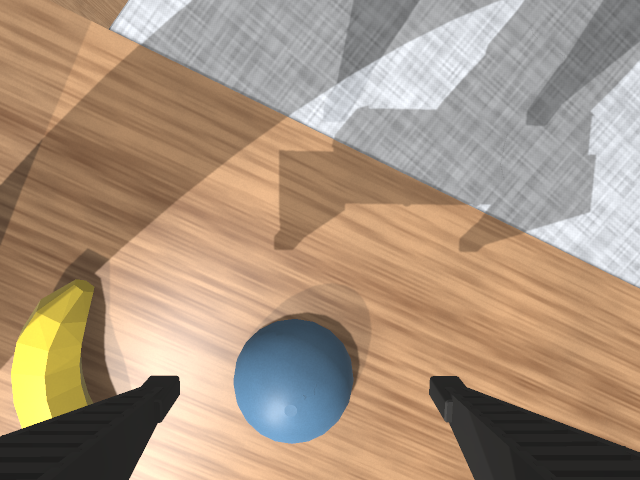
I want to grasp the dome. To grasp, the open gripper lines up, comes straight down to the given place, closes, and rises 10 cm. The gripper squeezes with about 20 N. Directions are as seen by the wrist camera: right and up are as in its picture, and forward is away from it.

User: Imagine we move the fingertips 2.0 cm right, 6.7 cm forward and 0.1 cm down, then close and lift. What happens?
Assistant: A finger hits the dome on the way in.

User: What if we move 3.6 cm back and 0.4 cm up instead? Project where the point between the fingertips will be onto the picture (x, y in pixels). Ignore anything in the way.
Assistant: (299, 428)

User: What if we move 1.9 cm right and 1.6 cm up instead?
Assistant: (362, 339)

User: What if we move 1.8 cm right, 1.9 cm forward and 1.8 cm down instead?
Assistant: (352, 411)

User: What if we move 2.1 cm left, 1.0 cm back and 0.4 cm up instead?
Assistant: (238, 385)
